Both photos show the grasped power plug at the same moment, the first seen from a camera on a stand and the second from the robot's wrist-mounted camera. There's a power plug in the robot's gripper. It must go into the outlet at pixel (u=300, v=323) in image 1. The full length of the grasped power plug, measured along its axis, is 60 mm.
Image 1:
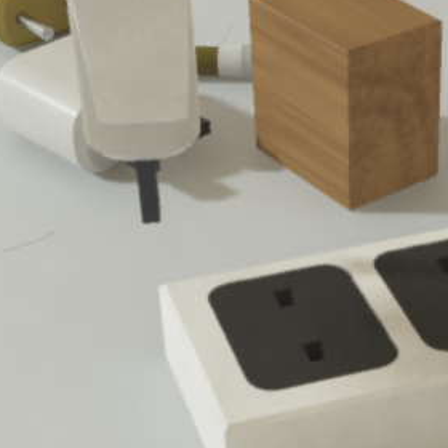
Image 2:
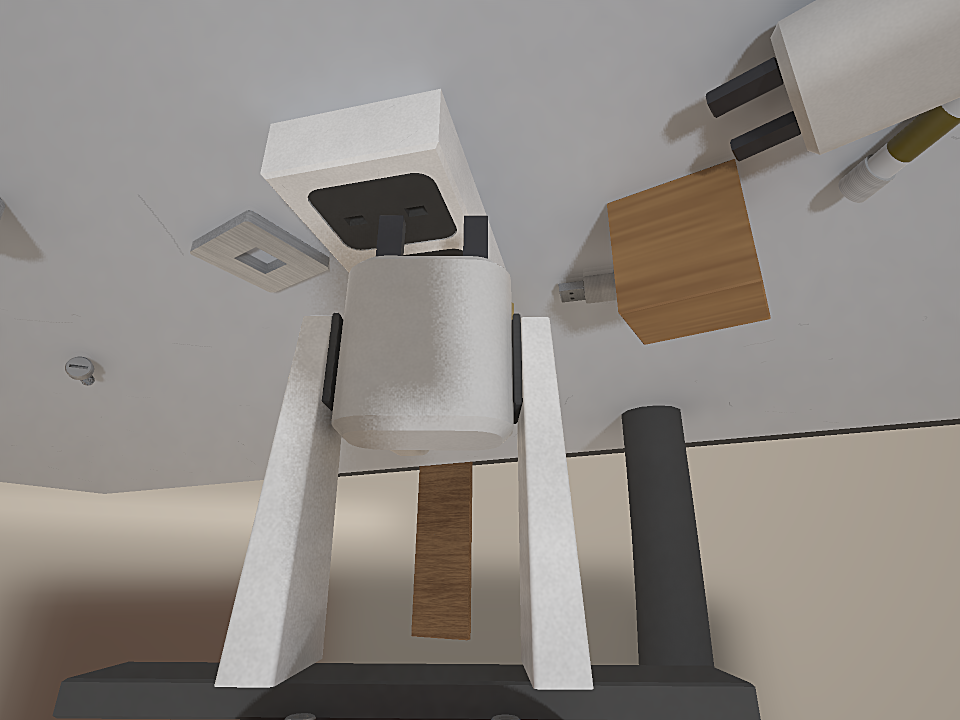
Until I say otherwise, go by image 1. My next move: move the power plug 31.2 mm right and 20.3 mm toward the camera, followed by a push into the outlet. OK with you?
Not yet. Turn the power plug 13° counterclockwise, as seen from its back end. Then make that move, and guide it straight in.
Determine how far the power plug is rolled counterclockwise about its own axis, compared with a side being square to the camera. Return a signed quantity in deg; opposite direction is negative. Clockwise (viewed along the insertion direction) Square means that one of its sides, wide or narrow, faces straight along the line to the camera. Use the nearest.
-3
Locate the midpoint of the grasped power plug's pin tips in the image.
(151, 191)
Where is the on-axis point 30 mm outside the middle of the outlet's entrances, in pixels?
(296, 210)
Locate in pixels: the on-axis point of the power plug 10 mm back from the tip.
(147, 152)
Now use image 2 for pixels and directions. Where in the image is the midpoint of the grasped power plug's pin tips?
(434, 218)
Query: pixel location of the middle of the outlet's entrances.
(385, 216)
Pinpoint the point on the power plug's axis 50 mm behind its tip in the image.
(425, 399)
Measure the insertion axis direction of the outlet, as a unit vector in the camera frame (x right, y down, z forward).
[0.01, -0.93, 0.37]
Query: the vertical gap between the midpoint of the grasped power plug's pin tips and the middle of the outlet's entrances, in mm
24.8 mm
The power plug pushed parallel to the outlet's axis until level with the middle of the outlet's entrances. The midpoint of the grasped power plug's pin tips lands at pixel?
(437, 146)
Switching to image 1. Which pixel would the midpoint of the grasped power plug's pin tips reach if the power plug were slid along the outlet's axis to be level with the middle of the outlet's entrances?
(161, 282)
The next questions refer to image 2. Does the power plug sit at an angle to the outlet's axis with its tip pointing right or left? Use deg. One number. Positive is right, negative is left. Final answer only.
0
